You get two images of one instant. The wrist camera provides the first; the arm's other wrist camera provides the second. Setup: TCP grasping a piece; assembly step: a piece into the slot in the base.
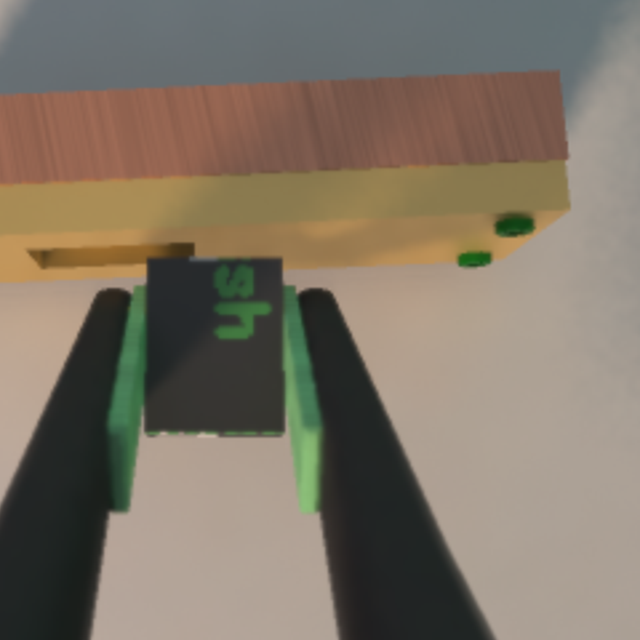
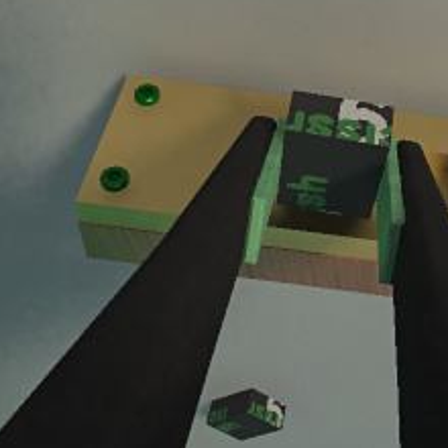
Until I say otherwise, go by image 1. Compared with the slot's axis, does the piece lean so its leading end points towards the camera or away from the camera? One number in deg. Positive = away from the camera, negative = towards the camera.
2.1
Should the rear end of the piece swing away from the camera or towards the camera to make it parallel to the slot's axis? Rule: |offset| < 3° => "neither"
neither
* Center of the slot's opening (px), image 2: (400, 174)
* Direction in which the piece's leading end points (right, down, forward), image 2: [-0.15, 0.65, 0.75]
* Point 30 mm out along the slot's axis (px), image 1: (120, 479)
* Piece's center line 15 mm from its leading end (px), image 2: (336, 142)
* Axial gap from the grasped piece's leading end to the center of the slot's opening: 4 mm
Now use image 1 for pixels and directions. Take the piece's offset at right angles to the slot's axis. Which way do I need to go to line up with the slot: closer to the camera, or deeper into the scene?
Deeper into the scene.
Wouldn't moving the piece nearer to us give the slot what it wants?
No
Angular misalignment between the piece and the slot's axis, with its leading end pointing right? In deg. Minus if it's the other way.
2.7
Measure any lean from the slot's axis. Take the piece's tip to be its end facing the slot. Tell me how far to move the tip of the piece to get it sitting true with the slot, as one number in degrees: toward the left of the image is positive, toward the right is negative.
2.7°
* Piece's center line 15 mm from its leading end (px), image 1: (214, 382)
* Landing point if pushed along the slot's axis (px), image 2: (324, 204)
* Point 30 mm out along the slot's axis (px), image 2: (425, 63)
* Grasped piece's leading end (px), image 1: (214, 264)
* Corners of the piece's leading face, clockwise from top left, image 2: (283, 166), (374, 181), (370, 219), (276, 204)
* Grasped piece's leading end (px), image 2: (326, 192)
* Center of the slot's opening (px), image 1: (114, 256)
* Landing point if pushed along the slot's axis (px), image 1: (213, 237)
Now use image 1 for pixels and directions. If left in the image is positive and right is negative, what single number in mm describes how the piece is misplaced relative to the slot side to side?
-13 mm
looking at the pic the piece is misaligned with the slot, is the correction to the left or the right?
to the left
